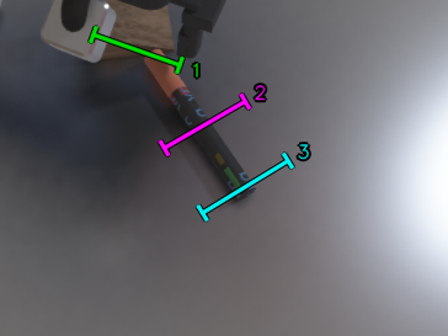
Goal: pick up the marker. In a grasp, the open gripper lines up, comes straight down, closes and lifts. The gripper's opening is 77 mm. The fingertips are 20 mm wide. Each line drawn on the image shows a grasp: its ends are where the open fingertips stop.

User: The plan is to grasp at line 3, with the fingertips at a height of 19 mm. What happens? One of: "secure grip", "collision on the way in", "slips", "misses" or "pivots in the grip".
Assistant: misses
